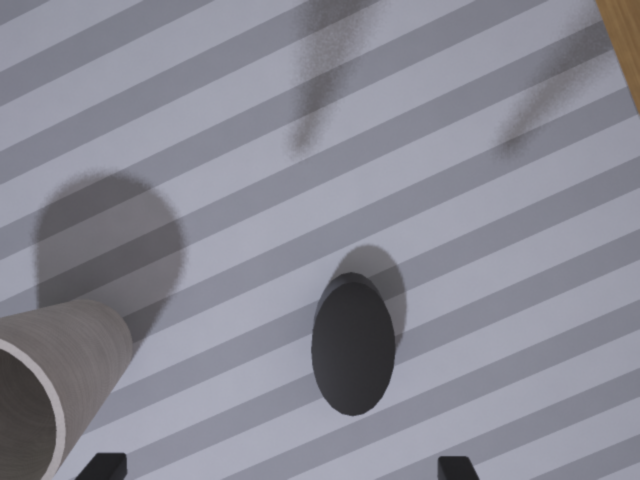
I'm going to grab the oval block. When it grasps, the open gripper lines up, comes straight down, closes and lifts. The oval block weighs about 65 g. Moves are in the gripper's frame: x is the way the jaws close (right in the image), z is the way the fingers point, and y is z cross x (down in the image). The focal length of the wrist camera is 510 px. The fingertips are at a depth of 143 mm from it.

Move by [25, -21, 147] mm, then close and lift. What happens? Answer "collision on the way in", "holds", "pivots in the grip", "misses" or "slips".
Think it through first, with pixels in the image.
Open fingertips: [272, 285] and [427, 285]
Their height above the table: 8 mm
Way in: clear.
The fingers overlap it by 21 mm from their tips.
They meet a corner or a slope.
That's too steep for friction to hold.
Answer: slips
